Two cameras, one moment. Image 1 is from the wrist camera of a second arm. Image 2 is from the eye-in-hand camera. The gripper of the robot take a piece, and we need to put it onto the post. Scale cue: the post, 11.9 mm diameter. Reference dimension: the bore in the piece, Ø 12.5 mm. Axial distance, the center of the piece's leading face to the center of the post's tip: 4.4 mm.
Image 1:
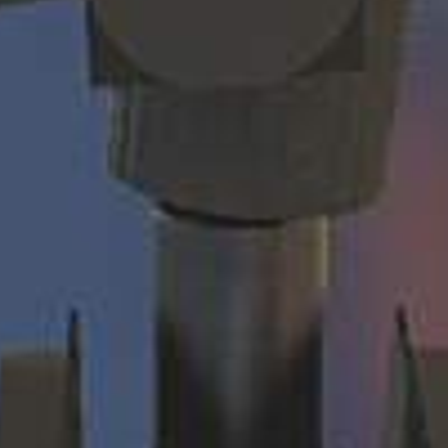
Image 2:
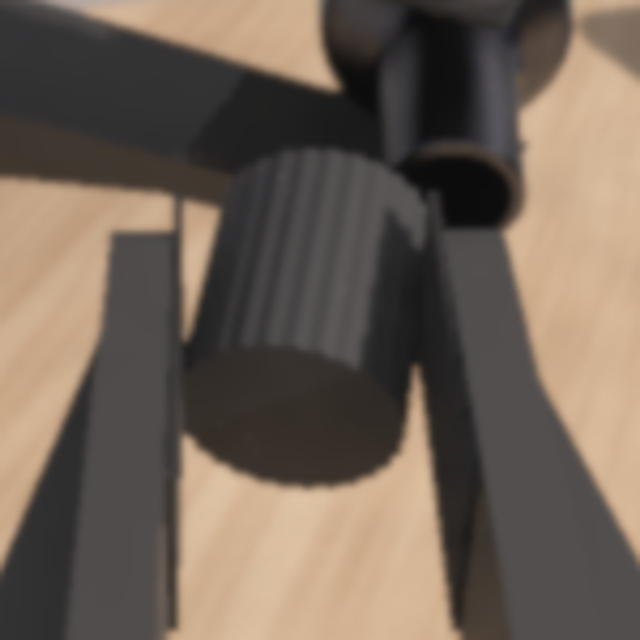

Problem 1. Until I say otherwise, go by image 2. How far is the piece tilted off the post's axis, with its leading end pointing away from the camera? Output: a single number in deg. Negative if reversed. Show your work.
If it were straight, the piece would be seen about 41° from end-on
It's seen about 47° from end-on
Its rear end leans 47 - 41 = 6° away from the camera, so its leading end points towards the camera
Answer: -6
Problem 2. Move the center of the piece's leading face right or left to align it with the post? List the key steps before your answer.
Leading end at [325, 226], post at [453, 199]
Gap along the axis ≈ 4.4 mm
Pushed straight on, it lands at [326, 191]
Its miss has a component of 126.4 px left
Scale that way ≈ 12.31 px/mm
Offset = 126.4 / 12.31 = 10.3 mm
Answer: Right
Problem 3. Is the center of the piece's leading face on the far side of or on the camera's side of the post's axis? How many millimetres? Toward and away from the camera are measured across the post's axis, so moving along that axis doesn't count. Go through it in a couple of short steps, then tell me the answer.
Image 2: leading end at [325, 226], post at [453, 199]
Image 1: leading end at [243, 172], post at [239, 205]
Let g be the gap along the axis, d the offset away from image 2's camera, and s the offset to the right in image 2
s ≈ -10.3 mm
In image 2 it looks 1.7 mm out along the axis: 0.65 g + 0.76 d + 0.04 s = 1.7
In image 1 it looks 2.0 mm out along the axis: 0.98 g + 0.02 d + 0.21 s = 2.0
Solving: g = 4.3 mm, d = -0.9 mm
Answer: Camera's side, 0.9 mm
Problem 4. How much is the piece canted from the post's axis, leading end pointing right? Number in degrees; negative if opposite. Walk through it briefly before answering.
Leading end at [325, 226]
10 mm back along its center line: [307, 321]
If it were straight, that would be at [322, 313]
The difference has a component of 15.3 px left
At about 13.17 px/mm, that's 15.3 / 13.17 = 1.2 mm
Its rear end leans asin(1.2 / 10) = 7° that way, so its leading end points right
Answer: +7
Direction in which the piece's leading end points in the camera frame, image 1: [-0.08, 0.90, 0.42]
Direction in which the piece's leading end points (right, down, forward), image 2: [0.18, -0.73, 0.66]
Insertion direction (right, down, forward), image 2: [0.07, -0.67, 0.74]
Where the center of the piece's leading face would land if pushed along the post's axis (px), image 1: [243, 241]
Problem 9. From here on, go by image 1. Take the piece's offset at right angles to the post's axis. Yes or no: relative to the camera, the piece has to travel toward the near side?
No
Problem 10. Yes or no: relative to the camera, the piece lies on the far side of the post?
No
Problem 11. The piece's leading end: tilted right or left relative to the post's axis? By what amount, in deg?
Left, 6°
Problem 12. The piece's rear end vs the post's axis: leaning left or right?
Right
